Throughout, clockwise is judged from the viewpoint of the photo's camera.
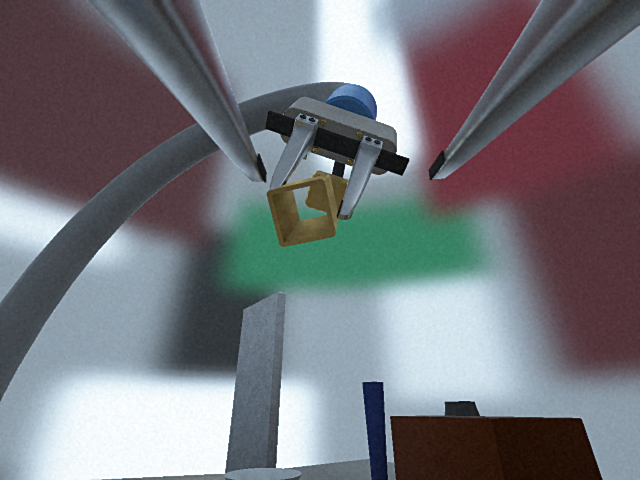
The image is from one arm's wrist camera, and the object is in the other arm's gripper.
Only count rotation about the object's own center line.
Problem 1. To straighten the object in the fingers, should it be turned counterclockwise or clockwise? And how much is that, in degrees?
31° clockwise
